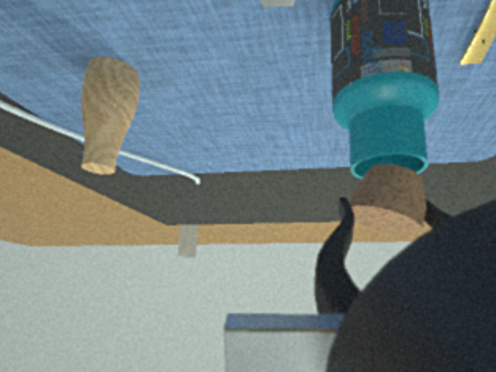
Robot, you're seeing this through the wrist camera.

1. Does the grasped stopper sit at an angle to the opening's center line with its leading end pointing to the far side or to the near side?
Far side
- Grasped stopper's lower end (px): [395, 177]
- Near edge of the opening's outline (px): [387, 154]
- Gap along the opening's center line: 6 mm
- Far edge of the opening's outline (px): [389, 179]

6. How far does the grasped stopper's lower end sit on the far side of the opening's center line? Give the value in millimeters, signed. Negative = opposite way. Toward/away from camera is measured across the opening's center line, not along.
-2
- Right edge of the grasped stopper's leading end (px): [423, 182]
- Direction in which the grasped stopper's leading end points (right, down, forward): [0.32, -0.91, 0.26]
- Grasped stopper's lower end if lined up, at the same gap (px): [389, 179]

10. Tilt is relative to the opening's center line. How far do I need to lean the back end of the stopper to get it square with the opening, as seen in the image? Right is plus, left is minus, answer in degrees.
17°

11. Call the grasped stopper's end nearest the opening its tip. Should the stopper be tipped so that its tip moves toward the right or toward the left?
Its tip should move toward the left.
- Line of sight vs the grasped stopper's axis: 66°

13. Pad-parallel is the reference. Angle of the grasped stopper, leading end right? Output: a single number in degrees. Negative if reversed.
+18
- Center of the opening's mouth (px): [388, 168]
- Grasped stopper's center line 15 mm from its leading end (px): [387, 205]
